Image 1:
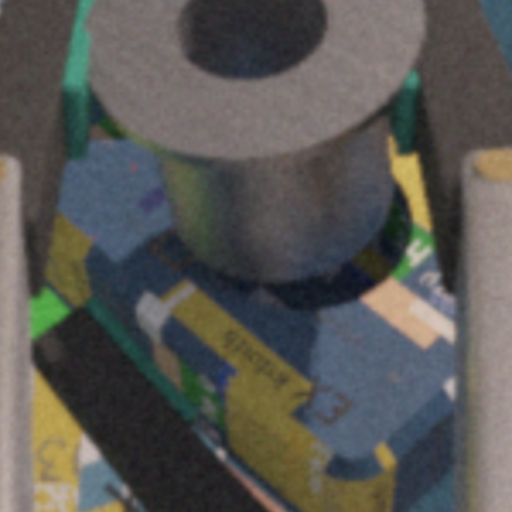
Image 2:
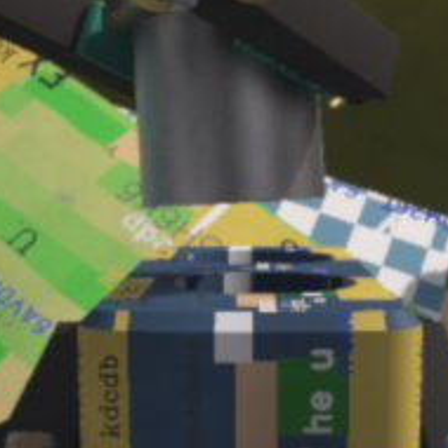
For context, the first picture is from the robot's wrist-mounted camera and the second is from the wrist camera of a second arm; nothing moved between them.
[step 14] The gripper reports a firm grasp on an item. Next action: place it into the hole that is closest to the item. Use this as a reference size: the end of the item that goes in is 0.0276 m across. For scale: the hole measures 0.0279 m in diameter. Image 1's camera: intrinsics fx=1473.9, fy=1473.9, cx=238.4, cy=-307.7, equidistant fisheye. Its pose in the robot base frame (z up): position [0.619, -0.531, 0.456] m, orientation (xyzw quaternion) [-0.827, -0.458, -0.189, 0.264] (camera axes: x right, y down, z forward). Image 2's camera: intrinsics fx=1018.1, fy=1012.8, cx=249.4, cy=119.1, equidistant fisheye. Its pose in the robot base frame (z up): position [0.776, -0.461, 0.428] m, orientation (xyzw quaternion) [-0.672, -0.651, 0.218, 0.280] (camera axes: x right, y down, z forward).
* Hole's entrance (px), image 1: (305, 221)
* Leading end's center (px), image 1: (280, 188)
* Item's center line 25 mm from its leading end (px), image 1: (256, 53)
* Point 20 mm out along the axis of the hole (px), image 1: (303, 125)
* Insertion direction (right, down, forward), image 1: [0.04, 0.83, 0.55]
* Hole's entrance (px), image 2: (264, 282)
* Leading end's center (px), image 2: (233, 202)
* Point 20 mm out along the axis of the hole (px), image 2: (264, 150)
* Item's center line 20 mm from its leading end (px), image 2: (226, 70)
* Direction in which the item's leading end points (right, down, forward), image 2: [0.06, 0.99, -0.09]
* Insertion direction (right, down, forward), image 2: [0.00, 1.00, -0.04]
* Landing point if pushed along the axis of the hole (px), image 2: (233, 282)
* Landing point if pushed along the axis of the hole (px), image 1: (282, 244)
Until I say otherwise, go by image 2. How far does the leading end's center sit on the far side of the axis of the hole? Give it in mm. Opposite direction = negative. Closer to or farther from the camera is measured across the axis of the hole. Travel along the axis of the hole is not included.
-0.5
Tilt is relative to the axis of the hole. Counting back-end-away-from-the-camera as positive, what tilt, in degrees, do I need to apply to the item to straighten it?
-3 degrees
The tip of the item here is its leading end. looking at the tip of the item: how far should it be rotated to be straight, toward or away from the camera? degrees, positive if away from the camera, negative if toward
+3°
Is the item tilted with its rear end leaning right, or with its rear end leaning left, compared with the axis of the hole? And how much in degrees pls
Left, 3°
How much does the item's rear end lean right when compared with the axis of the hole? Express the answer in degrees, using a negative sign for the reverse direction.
-3
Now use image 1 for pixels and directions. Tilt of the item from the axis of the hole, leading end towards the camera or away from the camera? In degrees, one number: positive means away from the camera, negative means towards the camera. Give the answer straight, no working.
0
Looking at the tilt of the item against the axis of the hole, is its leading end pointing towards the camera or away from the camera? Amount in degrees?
0°
